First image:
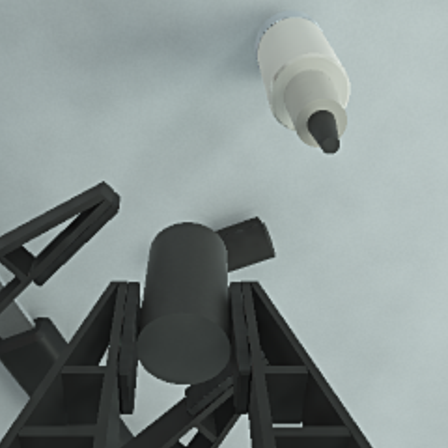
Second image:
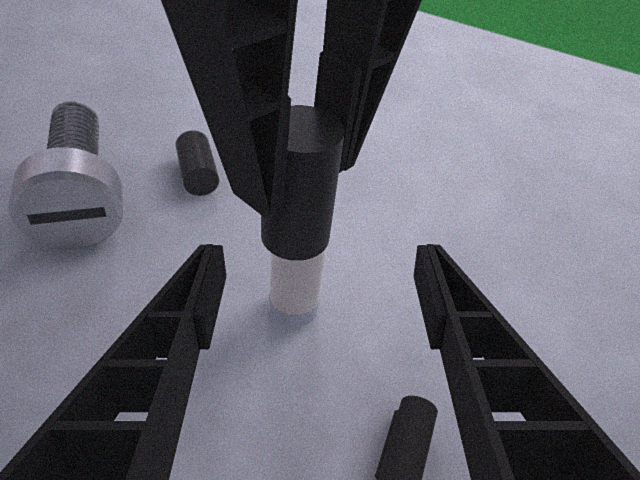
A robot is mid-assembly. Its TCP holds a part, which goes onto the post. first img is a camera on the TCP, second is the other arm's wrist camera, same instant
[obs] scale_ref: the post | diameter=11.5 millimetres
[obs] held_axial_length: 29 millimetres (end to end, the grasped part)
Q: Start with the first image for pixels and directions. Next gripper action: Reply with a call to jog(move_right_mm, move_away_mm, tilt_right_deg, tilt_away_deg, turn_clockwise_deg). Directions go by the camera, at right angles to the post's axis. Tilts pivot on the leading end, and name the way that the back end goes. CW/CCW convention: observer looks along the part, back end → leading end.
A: jog(30.5, -16.2, 1, 0, 0)

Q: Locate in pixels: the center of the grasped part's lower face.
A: (188, 255)

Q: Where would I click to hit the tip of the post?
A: (330, 145)

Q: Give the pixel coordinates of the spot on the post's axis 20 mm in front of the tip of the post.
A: (351, 195)

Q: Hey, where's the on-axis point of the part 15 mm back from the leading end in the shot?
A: (185, 299)

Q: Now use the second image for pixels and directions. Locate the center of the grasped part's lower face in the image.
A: (295, 235)

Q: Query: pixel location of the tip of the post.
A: (307, 160)

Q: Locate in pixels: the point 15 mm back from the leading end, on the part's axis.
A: (299, 185)

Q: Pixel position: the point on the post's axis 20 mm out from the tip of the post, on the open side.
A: (314, 96)

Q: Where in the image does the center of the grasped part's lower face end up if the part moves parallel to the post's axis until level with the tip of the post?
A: (294, 248)

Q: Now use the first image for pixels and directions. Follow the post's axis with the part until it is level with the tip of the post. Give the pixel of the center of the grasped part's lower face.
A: (188, 244)

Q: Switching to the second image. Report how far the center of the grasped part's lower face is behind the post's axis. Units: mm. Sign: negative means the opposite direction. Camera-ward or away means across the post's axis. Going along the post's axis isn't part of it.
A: -35

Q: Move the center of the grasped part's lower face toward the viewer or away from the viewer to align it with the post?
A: away

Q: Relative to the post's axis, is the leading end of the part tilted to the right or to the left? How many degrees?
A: 1 degree right
